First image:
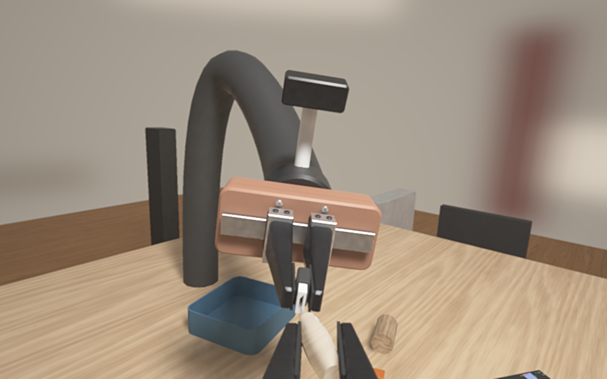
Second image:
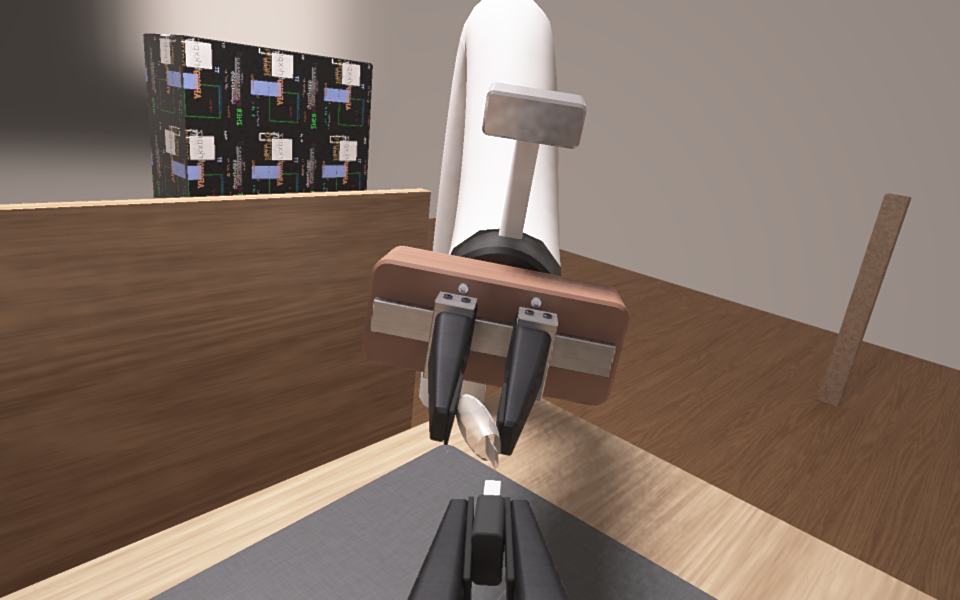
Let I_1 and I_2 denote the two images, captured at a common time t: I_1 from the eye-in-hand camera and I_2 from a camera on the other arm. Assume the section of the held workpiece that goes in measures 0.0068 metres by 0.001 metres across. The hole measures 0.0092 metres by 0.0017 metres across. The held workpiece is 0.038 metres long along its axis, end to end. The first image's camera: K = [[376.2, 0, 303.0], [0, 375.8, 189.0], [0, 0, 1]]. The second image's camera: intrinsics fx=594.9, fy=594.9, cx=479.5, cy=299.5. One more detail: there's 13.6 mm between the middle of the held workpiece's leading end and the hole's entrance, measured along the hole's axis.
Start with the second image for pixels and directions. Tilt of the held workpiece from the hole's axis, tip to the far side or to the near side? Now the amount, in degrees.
3 deg to the near side
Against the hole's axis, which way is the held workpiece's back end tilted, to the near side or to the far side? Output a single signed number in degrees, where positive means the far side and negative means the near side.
3
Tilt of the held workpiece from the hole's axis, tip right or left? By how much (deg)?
20 deg right
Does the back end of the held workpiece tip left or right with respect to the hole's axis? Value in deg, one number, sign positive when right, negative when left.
-20
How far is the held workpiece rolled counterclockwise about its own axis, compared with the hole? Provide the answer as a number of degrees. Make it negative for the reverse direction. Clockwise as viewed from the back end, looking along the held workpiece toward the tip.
-2
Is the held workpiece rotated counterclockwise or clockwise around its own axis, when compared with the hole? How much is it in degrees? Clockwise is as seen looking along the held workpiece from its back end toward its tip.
2 deg clockwise
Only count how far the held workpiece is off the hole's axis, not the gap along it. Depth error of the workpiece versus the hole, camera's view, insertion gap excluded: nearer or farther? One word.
nearer
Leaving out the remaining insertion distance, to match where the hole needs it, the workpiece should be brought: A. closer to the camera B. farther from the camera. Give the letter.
B
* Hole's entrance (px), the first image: [300, 302]
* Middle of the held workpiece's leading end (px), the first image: [300, 311]
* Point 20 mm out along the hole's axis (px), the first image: [299, 327]
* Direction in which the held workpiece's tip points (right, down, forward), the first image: [-0.31, -0.32, 0.90]
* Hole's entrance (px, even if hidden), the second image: [492, 499]
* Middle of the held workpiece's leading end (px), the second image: [496, 459]
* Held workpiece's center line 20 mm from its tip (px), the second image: [478, 429]
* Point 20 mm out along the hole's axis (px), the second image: [497, 460]
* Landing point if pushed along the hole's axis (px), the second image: [493, 485]
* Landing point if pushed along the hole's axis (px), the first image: [301, 295]
